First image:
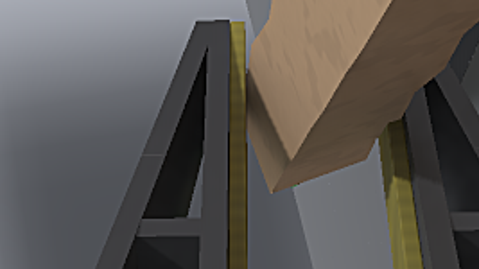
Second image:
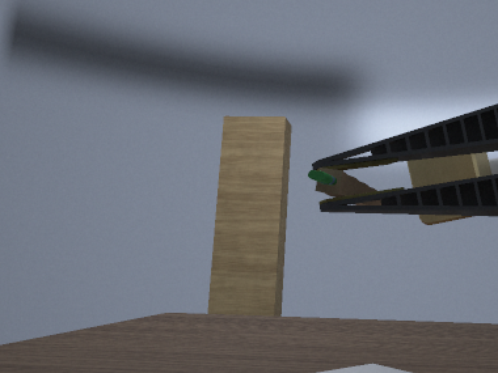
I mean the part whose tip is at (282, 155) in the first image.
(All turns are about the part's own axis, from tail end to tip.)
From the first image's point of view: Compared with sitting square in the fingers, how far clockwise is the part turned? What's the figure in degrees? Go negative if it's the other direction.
-19

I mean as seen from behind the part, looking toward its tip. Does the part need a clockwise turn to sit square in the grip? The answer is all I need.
Yes
